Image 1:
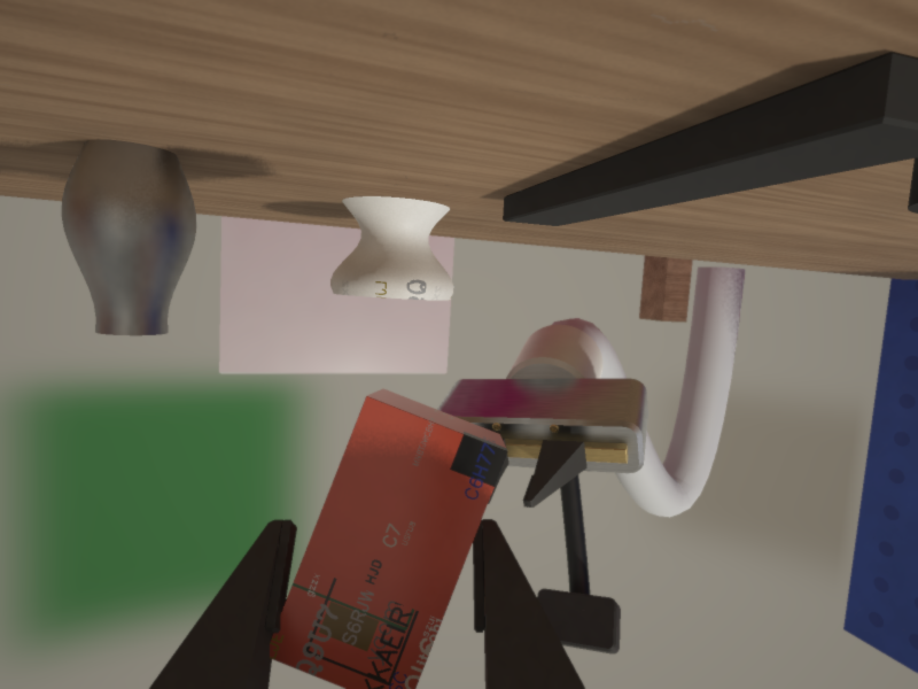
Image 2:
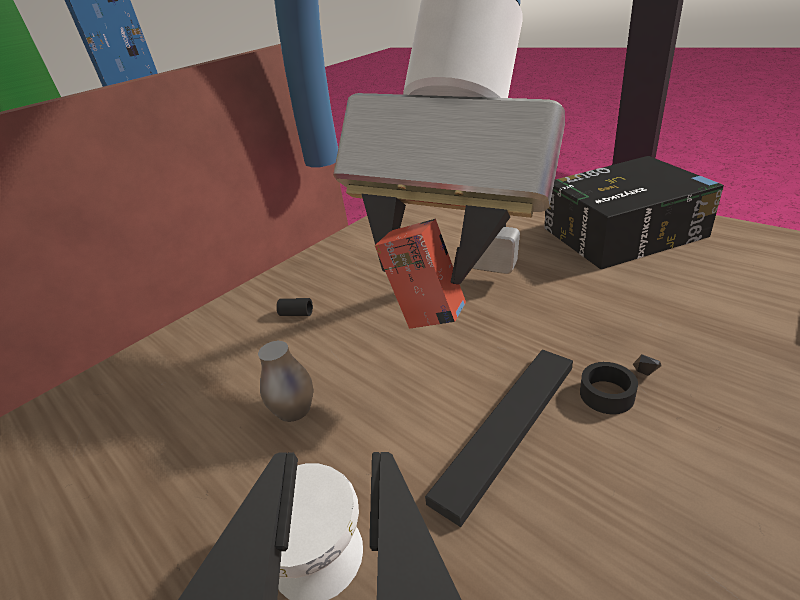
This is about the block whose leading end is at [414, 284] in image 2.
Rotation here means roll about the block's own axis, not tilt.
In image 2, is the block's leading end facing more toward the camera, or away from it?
Toward
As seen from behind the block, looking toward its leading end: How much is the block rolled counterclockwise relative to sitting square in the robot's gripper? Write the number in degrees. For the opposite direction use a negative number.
-22
